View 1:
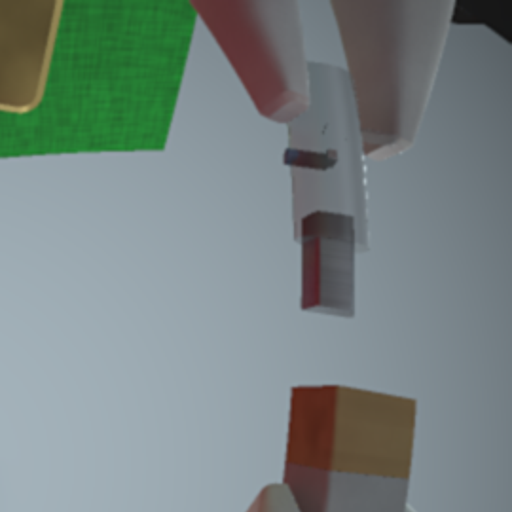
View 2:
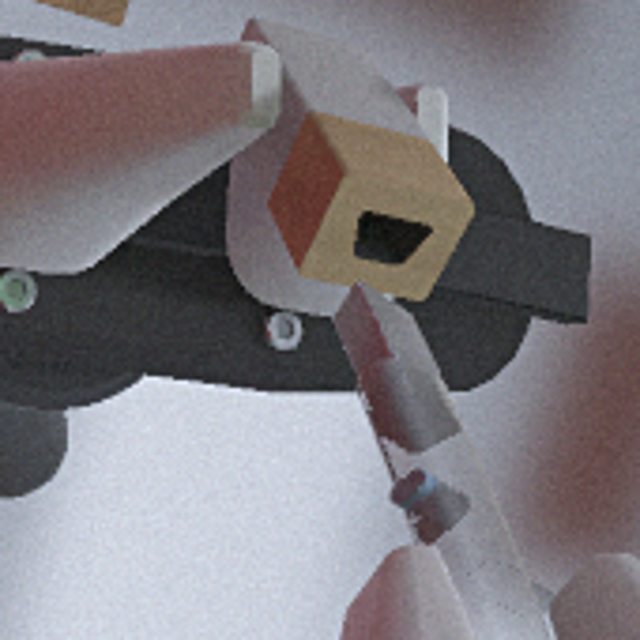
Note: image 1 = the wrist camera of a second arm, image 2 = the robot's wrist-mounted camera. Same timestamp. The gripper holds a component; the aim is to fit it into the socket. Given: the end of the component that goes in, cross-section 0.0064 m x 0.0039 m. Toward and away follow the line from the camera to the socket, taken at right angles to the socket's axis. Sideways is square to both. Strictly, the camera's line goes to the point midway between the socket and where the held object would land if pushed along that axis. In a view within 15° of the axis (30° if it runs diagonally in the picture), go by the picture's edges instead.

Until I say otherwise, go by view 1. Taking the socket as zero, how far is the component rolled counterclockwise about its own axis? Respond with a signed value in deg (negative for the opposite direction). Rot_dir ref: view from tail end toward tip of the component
-20.5
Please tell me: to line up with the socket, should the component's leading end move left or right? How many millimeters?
3 mm right
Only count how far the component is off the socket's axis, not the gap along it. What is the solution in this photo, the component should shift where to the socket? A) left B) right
B
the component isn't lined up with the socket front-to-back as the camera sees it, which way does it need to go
back, away from the camera
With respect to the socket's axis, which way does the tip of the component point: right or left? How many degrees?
1.5 deg left
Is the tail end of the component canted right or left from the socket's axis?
Right
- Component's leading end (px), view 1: (331, 311)
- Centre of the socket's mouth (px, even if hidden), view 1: (354, 393)
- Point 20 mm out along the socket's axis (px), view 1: (353, 218)
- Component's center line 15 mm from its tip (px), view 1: (329, 180)
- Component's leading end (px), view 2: (367, 314)
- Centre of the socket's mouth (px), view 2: (388, 240)
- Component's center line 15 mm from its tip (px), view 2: (441, 483)
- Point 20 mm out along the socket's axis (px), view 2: (488, 438)
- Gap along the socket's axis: 8 mm
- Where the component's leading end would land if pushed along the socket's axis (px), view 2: (332, 241)
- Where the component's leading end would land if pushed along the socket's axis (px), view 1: (328, 387)
